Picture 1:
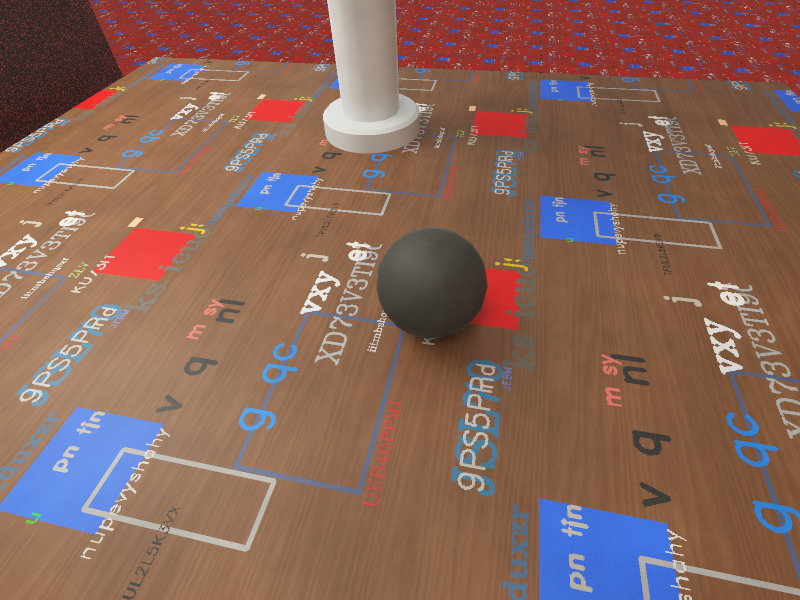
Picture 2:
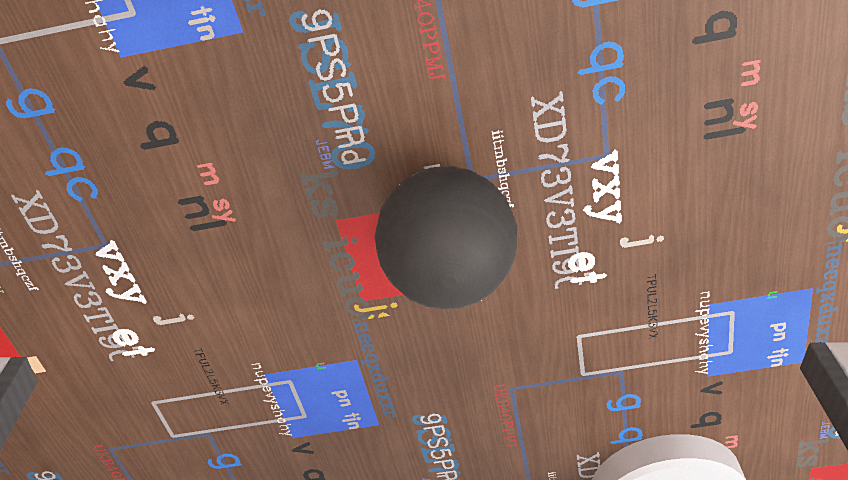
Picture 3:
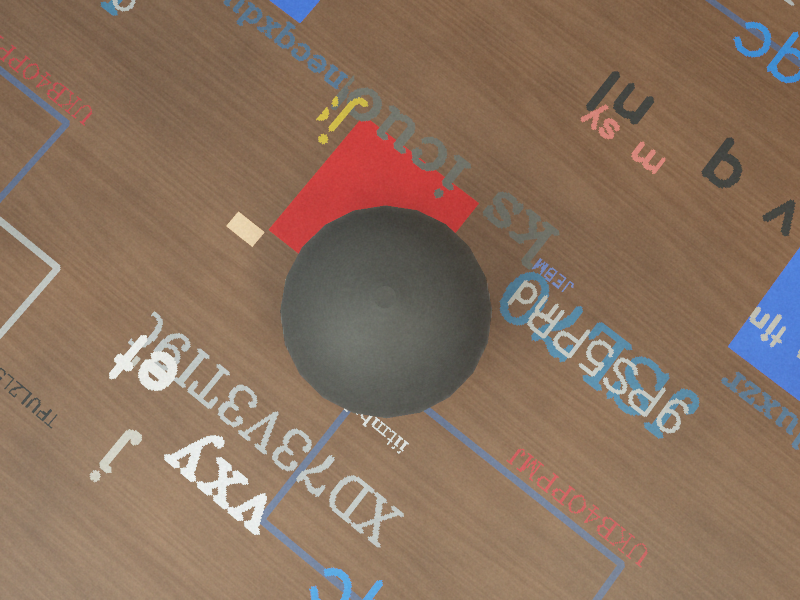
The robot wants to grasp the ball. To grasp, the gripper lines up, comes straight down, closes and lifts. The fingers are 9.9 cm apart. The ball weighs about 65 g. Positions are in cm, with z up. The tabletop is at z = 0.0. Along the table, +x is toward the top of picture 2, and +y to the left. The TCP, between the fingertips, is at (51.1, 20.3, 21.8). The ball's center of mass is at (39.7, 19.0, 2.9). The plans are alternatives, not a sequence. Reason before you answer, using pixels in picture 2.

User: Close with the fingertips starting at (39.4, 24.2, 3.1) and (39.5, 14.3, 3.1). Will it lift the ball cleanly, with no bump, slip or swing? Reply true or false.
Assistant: Open fingertips: (321, 248) and (558, 244)
Their height above the table: 3.1 cm
Way in: clear.
The fingers overlap it by 2.8 cm from their tips.
Width at the pads: 5.8 cm
Once gripped, the pads press on it about 10° from head-on.
Weight: about 65 g
Center of mass: (446, 237), 0.3 cm horizontally from the middle of where it's gripped
The pads can hold that.
Answer: true

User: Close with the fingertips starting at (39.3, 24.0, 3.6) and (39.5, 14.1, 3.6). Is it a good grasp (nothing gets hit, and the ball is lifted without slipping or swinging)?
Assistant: Open fingertips: (325, 257) and (566, 250)
Their height above the table: 3.6 cm
Way in: clear.
The fingers overlap it by 2.3 cm from their tips.
Width at the pads: 5.6 cm
Once gripped, the pads press on it about 10° from head-on.
Weight: about 65 g
Center of mass: (446, 237), 0.4 cm horizontally from the middle of where it's gripped
The pads can hold that.
Answer: Yes

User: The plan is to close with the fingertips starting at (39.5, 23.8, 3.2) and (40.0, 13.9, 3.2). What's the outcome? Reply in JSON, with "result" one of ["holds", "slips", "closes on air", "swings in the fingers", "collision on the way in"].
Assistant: Open fingertips: (332, 246) and (571, 234)
Their height above the table: 3.2 cm
Way in: clear.
The fingers overlap it by 2.7 cm from their tips.
Width at the pads: 5.7 cm
Once gripped, the pads press on it about 10° from head-on.
Weight: about 65 g
Center of mass: (446, 237), 0.1 cm horizontally from the middle of where it's gripped
The pads can hold that.
Answer: {"result": "holds"}

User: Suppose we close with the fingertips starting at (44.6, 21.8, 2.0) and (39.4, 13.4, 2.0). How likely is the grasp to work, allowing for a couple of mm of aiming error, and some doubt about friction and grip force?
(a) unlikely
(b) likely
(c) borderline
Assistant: Open fingertips: (375, 123) and (576, 231)
Their height above the table: 2.0 cm
Way in: clear.
The fingers overlap it by 2.6 cm from their tips.
They meet a corner or a slope.
That's too steep for friction to hold.
Answer: a

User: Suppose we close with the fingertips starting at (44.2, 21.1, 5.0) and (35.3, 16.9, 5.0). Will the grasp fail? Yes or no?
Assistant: Open fingertips: (393, 168) and (496, 349)
Their height above the table: 5.0 cm
Way in: clear.
The fingers overlap it by 0.9 cm from their tips.
They meet a corner or a slope.
That's too steep for friction to hold.
Answer: Yes

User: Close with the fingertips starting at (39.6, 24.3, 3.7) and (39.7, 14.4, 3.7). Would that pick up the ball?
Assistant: Open fingertips: (318, 251) and (560, 247)
Their height above the table: 3.7 cm
Way in: clear.
The fingers overlap it by 2.2 cm from their tips.
Width at the pads: 5.6 cm
Once gripped, the pads press on it about 10° from head-on.
Weight: about 65 g
Center of mass: (446, 237), 0.1 cm horizontally from the middle of where it's gripped
The pads can hold that.
Answer: Yes

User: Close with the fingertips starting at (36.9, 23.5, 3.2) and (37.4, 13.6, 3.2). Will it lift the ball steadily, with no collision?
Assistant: Open fingertips: (342, 295) and (570, 284)
Their height above the table: 3.2 cm
Way in: clear.
The fingers overlap it by 1.5 cm from their tips.
They only catch its edge, so the first finger pushes it aside.
Answer: No
